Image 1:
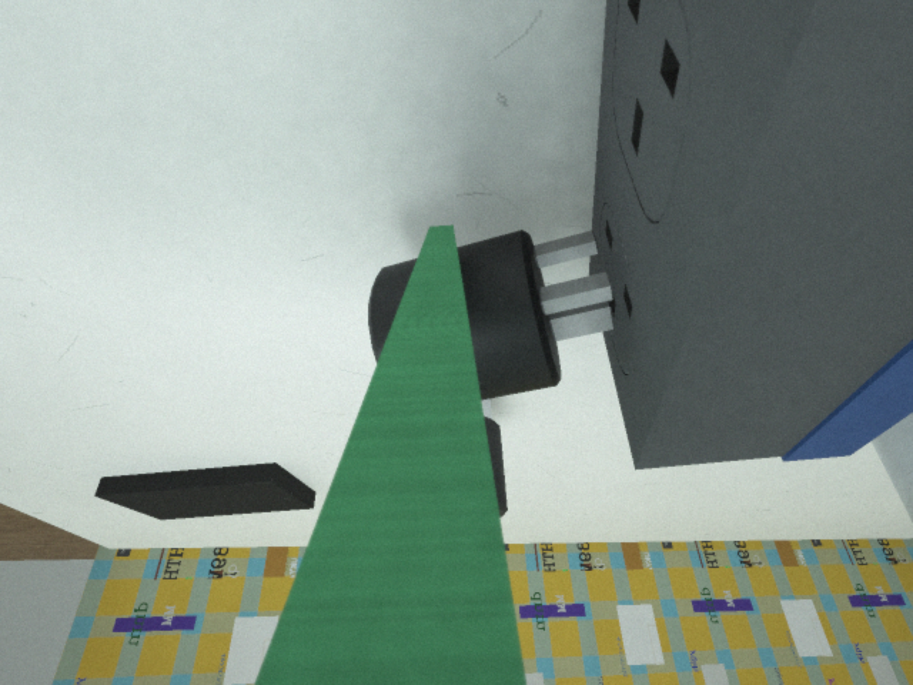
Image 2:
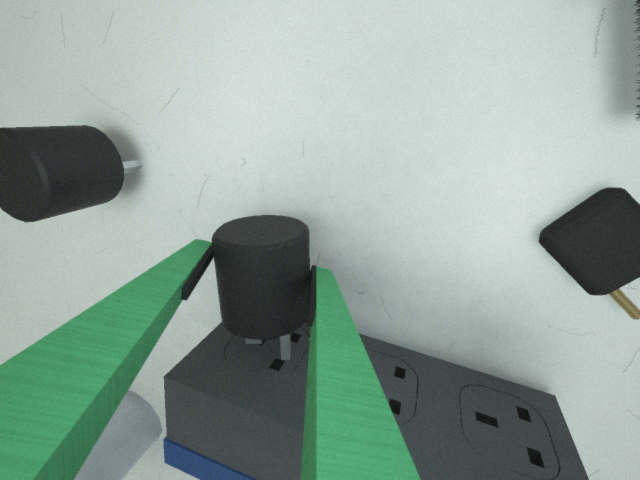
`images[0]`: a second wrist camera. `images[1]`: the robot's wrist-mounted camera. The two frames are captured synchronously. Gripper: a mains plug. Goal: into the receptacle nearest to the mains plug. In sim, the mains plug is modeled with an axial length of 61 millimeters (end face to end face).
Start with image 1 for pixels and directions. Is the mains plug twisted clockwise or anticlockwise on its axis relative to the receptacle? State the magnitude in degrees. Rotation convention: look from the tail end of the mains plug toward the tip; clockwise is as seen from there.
19° anticlockwise
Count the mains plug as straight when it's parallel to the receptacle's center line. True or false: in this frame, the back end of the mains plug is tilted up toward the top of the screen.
False
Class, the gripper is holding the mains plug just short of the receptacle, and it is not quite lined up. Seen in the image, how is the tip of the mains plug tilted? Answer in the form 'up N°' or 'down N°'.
up 5°
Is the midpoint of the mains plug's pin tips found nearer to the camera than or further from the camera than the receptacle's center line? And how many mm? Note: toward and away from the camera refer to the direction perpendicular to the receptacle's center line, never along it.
0.2 mm nearer
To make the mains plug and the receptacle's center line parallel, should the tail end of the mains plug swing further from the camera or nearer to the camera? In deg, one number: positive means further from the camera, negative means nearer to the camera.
-6
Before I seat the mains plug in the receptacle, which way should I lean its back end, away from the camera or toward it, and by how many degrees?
Toward the camera, by 6 degrees.
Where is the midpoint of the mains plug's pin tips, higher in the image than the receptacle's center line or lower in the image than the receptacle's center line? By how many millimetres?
0.3 mm lower
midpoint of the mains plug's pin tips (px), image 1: (608, 291)
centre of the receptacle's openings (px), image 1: (614, 289)
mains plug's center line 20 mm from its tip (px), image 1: (534, 308)
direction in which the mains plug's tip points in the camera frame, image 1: [0.95, -0.21, -0.24]
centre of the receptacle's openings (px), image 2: (269, 344)
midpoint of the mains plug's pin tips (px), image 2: (269, 341)
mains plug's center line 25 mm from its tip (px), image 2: (266, 298)
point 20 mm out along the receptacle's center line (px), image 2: (272, 311)
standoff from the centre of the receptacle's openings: 1.7 mm
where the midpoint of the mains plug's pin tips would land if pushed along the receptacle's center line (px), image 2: (269, 344)
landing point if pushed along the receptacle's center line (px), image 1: (614, 290)
